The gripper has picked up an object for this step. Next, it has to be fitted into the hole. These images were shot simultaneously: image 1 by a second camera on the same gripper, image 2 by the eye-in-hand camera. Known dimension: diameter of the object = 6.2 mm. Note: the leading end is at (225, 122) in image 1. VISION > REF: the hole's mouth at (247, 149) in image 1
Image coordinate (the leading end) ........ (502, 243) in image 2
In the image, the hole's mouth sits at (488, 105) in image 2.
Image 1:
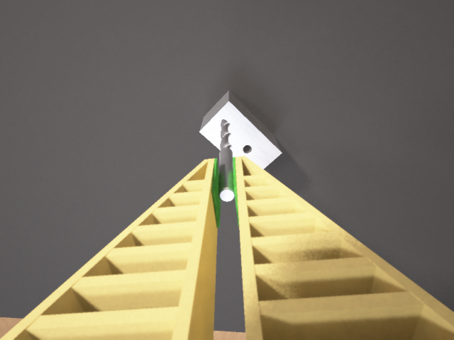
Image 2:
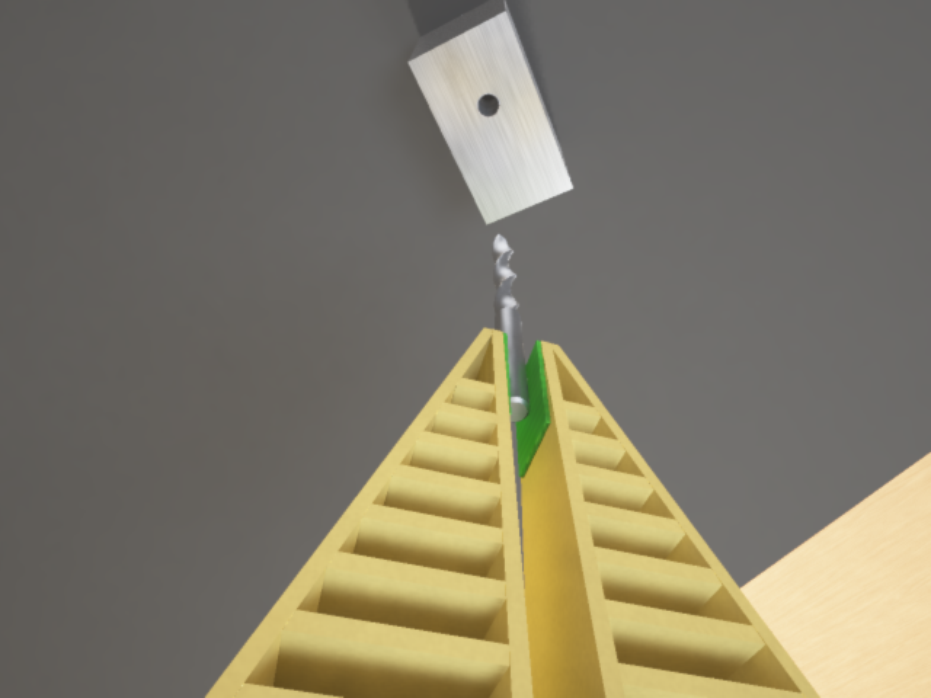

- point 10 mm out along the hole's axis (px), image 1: (248, 154)
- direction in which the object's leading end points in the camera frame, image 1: [-0.01, -0.49, 0.87]
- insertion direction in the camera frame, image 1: [0.00, -0.45, 0.89]
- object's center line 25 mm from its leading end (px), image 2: (505, 282)
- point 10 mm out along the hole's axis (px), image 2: (488, 115)
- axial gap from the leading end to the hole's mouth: 26.6 mm
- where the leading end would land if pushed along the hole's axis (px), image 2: (500, 207)
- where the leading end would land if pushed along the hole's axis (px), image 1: (225, 111)
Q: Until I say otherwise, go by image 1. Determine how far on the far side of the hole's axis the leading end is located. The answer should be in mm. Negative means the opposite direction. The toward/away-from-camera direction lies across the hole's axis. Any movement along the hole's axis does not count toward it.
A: -30.4
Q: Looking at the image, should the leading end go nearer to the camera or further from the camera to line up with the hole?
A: further
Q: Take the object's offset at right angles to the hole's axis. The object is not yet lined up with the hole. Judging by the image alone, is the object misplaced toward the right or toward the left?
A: Toward the left
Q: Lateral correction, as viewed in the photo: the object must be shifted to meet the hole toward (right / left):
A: Right
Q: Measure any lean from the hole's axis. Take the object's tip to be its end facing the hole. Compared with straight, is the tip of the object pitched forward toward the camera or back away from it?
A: The tip is pitched forward toward the camera.
